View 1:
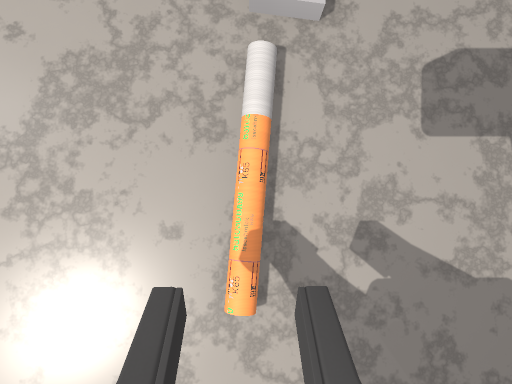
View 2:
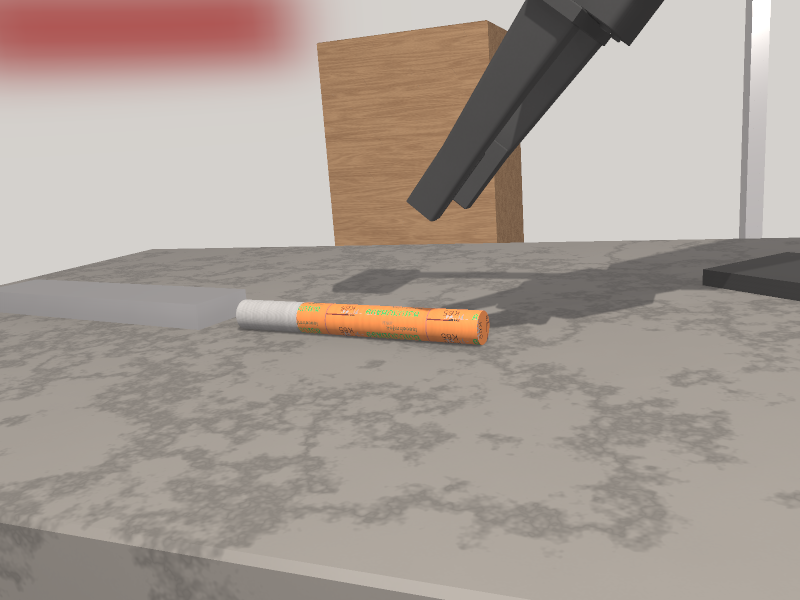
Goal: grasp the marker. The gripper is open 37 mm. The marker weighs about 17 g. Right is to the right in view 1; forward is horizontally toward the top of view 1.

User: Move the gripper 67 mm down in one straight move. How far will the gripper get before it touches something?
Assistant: About 61 mm
